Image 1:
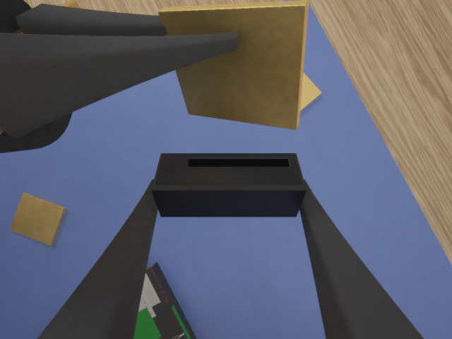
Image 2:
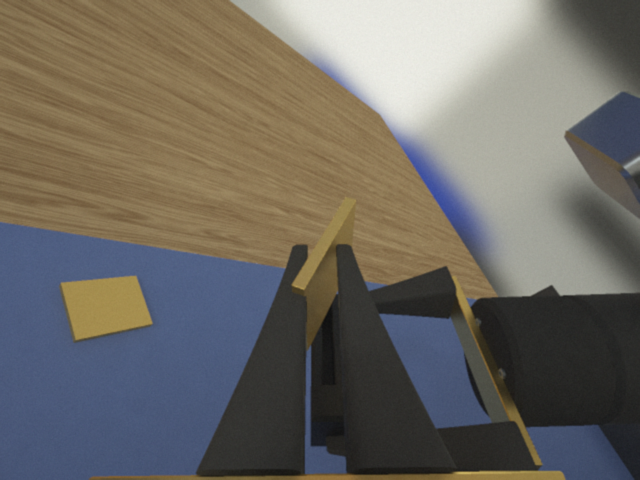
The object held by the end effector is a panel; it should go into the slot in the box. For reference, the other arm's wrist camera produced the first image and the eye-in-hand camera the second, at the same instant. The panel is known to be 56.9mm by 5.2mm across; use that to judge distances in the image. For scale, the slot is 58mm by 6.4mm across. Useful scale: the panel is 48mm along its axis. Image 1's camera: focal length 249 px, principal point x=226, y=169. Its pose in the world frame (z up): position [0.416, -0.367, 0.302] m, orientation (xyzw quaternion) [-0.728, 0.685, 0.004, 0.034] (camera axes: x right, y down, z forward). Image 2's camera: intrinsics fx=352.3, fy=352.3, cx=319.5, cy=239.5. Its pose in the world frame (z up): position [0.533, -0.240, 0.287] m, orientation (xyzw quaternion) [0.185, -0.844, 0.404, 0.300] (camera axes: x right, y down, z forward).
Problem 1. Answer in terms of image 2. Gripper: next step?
Swing the panel's rear end 8.4° further from the camera, pivoting on its leading end. Roll it 24.4° anticlockwise, as seen from its rear end. Shift the panel 1 mm to the right and 1 mm further from the camera. Then slide it straight in.
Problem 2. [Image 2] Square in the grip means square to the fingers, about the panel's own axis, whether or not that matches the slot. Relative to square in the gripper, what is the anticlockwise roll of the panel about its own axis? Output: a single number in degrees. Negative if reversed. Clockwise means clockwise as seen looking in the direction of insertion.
-24.4
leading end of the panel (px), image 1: x=239, y=118
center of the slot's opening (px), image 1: x=238, y=161
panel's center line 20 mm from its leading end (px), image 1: x=234, y=80
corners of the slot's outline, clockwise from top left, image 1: x=189, y=158, x=288, y=158, x=290, y=165, x=188, y=165
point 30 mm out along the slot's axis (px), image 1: x=241, y=118
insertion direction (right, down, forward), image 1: [0.00, 0.68, 0.73]
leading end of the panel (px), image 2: x=326, y=302
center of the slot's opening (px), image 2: x=327, y=336
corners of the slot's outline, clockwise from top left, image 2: x=321, y=299, x=331, y=299, x=335, y=383, x=322, y=383
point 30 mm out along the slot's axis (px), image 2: x=329, y=300
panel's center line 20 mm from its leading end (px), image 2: x=326, y=278
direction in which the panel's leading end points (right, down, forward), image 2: [0.00, 0.70, 0.72]
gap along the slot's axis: 29 mm
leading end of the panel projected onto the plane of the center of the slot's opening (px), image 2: x=325, y=337
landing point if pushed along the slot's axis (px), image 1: x=237, y=160
